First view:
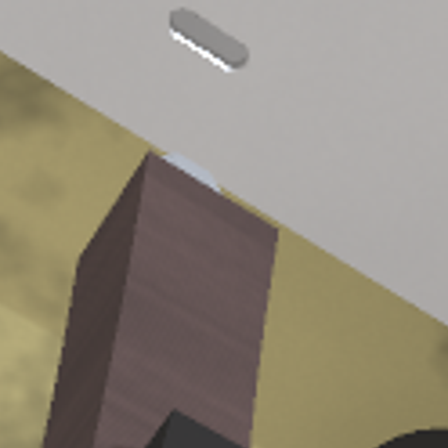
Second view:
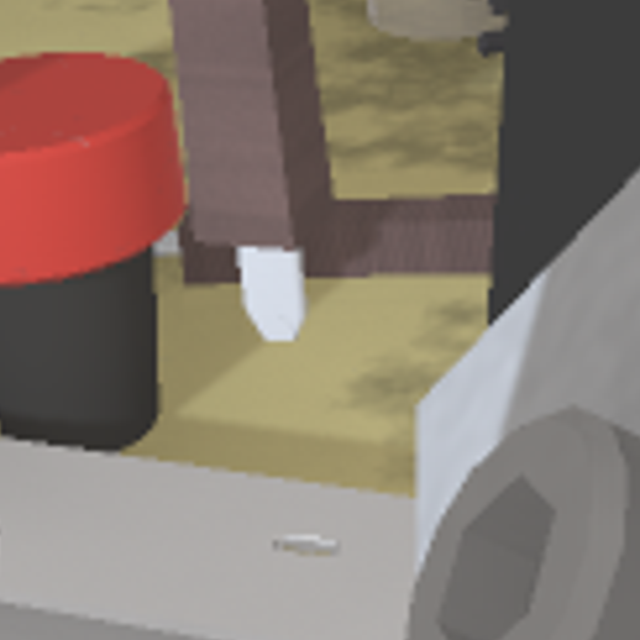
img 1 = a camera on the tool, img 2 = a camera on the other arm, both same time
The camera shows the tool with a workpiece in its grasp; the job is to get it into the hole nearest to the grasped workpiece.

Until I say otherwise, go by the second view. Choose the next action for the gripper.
It's lined up and straight, so guide it straight in.
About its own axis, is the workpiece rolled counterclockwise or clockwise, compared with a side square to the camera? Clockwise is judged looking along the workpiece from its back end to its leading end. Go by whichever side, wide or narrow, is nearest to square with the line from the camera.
clockwise
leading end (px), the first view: [191, 166]
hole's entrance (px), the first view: [208, 40]
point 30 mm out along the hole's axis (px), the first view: [183, 194]
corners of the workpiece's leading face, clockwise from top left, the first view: [174, 150], [212, 174], [207, 181], [169, 158]
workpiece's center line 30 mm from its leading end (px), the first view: [156, 372]
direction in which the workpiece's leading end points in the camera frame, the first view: [-0.01, -0.63, 0.78]
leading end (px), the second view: [279, 339]
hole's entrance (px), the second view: [306, 545]
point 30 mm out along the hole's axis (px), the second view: [276, 294]
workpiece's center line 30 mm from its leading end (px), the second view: [245, 55]
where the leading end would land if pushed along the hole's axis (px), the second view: [305, 544]
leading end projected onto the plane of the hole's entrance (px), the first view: [210, 41]
